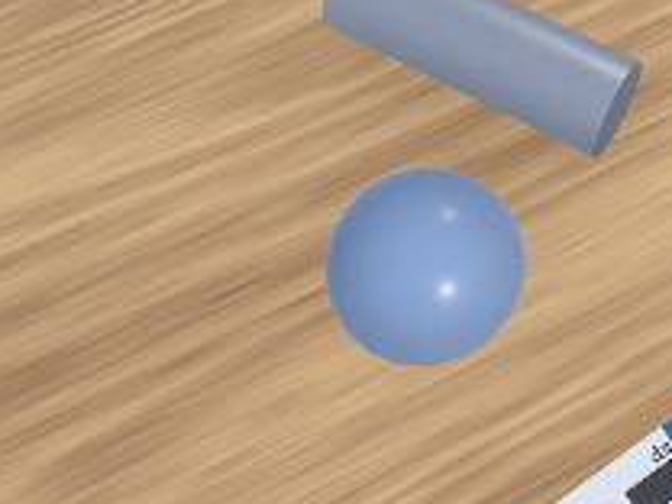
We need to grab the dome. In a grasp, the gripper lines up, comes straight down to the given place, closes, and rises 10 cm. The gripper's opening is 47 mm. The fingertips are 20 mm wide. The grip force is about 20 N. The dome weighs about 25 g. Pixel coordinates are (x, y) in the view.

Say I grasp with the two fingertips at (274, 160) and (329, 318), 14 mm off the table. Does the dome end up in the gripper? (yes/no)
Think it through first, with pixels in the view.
Way in: a finger hits the dome at (364, 299).
Answer: no
